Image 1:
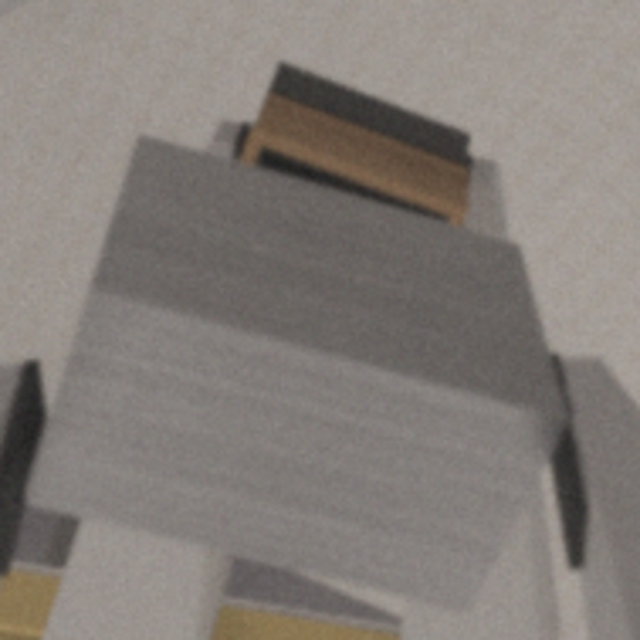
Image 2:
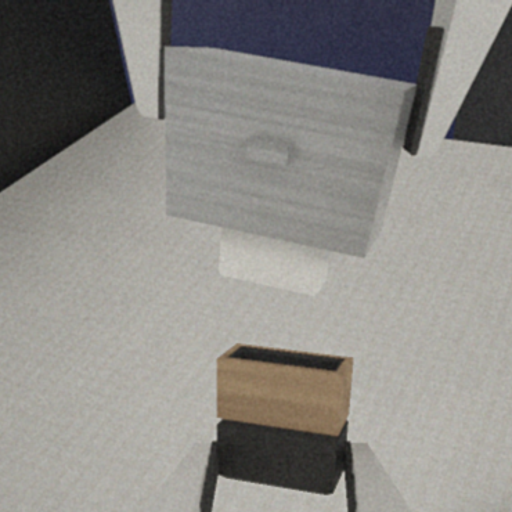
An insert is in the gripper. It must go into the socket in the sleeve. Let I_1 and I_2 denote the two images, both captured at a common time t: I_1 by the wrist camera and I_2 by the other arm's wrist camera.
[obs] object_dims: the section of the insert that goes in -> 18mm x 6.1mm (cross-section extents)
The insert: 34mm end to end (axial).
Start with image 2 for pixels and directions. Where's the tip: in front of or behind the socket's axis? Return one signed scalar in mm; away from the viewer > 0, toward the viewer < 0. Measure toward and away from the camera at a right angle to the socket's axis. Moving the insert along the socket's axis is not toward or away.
4.7
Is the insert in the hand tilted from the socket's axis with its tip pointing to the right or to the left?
left
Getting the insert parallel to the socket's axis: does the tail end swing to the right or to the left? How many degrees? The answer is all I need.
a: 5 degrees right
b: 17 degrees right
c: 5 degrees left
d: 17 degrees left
c
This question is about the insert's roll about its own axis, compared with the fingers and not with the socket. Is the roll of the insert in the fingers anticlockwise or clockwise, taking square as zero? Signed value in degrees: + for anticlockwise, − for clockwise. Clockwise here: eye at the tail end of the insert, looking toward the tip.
-19
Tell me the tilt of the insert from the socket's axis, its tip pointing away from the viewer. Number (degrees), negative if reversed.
9
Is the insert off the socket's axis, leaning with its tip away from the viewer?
yes
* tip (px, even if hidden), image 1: (301, 217)
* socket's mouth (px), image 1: (342, 215)
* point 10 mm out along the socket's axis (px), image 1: (333, 256)
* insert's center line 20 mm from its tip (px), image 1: (296, 348)
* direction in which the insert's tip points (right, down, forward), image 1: [-0.01, -0.53, 0.85]
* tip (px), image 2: (272, 280)
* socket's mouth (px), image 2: (286, 358)
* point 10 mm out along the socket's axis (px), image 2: (288, 302)
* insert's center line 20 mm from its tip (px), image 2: (286, 162)
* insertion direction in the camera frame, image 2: [-0.05, 0.93, 0.37]
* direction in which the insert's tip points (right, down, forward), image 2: [-0.15, 0.85, 0.50]
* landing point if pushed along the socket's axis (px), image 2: (269, 349)
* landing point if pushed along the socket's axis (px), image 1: (314, 167)
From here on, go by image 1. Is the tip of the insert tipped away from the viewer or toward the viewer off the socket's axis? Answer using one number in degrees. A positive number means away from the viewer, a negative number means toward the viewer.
-8
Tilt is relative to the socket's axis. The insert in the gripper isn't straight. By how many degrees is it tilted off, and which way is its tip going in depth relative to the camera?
8°, tip toward the camera
